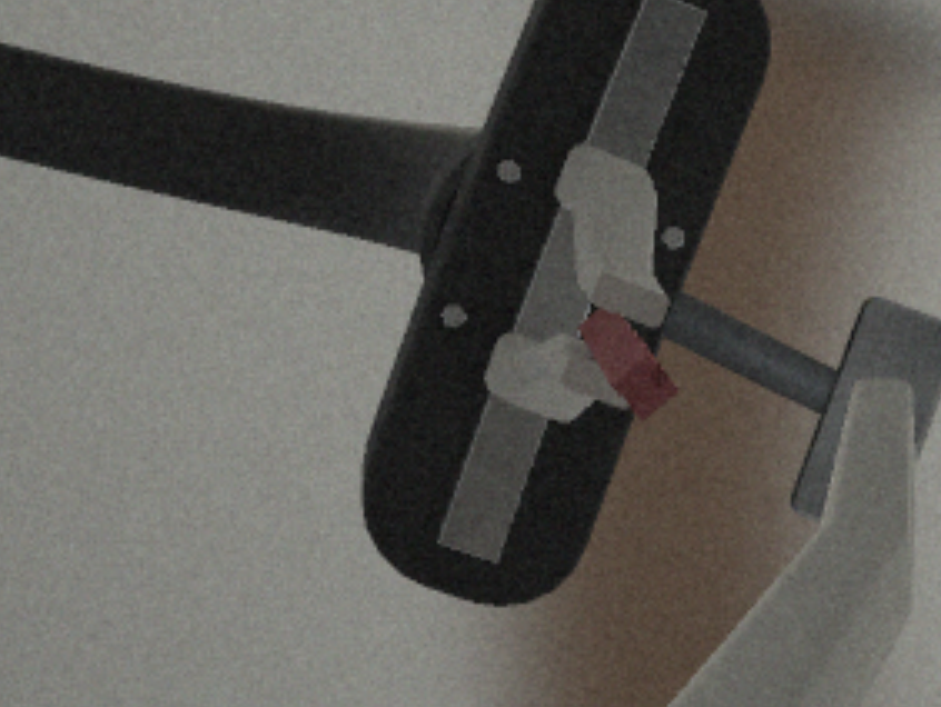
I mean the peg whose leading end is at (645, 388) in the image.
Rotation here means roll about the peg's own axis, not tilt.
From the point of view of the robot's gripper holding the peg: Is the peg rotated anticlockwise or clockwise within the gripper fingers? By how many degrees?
29.3° anticlockwise
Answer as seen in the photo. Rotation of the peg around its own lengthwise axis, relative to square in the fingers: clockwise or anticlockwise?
Clockwise
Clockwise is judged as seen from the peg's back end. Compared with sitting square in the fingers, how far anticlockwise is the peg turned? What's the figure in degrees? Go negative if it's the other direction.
29.3
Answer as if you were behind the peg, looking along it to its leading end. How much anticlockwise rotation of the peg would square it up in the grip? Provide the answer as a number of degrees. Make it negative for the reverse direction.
-29.3
